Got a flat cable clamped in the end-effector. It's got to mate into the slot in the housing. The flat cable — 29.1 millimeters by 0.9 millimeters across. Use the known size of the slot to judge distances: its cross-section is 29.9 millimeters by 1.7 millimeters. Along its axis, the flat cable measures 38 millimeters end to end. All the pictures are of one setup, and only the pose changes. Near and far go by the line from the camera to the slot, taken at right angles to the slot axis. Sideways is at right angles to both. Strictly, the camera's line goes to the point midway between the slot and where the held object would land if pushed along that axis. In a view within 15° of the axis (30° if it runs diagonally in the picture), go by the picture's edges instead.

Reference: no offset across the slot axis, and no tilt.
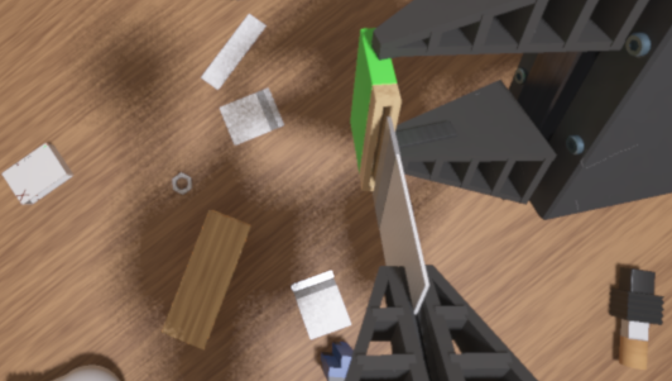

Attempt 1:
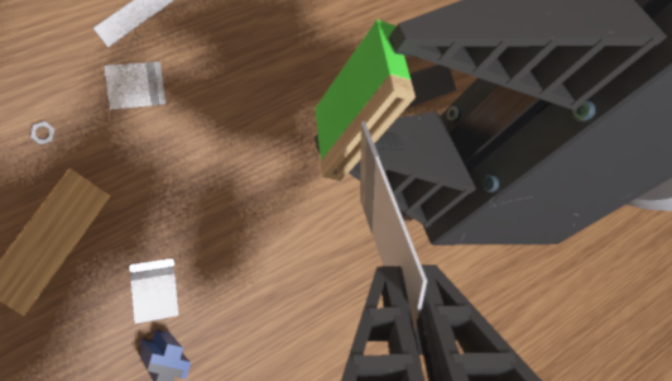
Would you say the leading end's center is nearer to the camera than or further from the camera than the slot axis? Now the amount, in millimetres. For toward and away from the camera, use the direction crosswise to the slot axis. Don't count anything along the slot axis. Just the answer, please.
Further, 2.2 mm

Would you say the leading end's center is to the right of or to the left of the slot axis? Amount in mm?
Left, 1.5 mm

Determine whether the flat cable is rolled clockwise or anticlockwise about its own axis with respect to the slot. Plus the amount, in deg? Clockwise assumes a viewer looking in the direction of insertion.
Anticlockwise, 29°

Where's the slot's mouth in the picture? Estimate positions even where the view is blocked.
(364, 140)

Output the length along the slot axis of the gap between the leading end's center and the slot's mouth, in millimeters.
5.1 mm

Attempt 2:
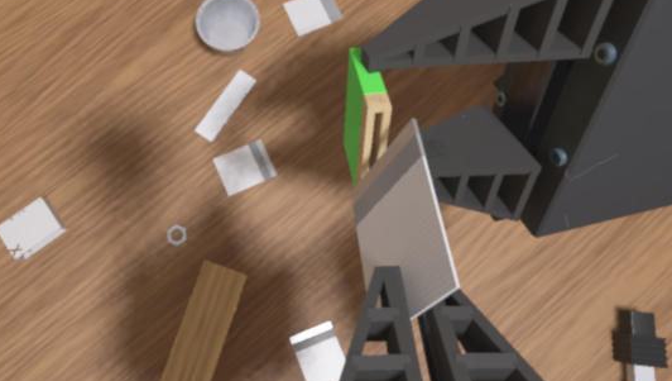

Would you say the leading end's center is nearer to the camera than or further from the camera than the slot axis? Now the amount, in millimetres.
Nearer, 5.2 mm

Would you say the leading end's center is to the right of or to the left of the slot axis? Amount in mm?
Right, 1.6 mm

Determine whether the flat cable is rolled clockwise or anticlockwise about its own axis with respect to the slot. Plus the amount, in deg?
Clockwise, 22°

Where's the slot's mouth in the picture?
(373, 159)

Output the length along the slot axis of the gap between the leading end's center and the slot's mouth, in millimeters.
5.0 mm
